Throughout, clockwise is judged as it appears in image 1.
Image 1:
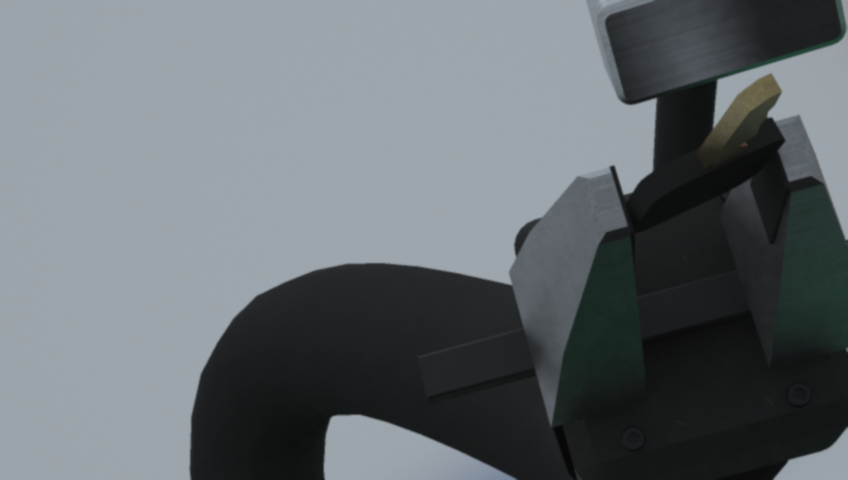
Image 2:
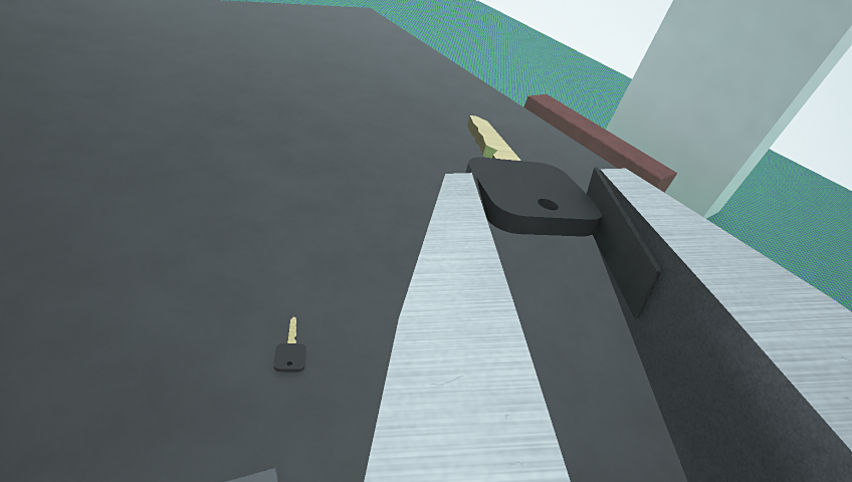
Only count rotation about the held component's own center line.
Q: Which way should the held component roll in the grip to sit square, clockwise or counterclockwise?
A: Clockwise
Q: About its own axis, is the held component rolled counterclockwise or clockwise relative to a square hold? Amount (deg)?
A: 12 deg counterclockwise
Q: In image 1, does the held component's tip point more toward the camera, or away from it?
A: Toward
